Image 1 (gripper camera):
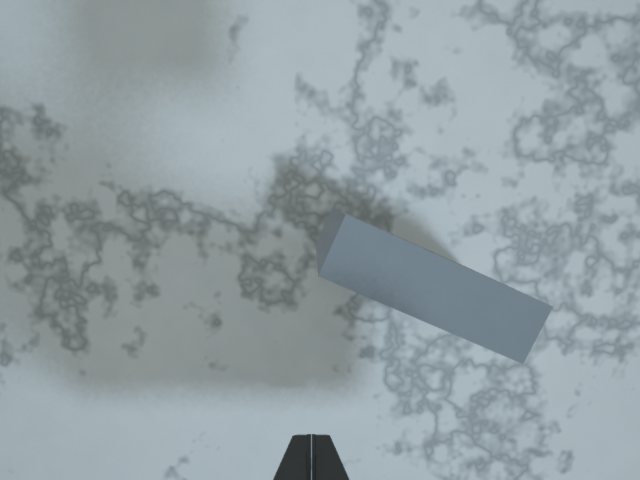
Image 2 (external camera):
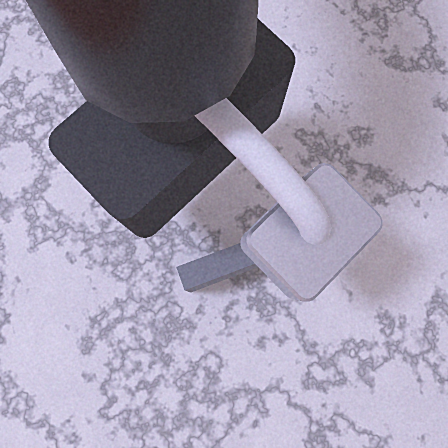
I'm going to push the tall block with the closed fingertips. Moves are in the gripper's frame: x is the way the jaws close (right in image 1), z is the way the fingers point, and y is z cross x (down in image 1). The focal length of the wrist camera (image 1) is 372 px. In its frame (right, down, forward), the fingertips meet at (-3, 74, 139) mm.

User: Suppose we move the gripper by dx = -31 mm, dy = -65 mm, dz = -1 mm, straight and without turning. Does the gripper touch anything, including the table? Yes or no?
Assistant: No

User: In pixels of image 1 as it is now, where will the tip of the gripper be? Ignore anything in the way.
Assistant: (223, 268)
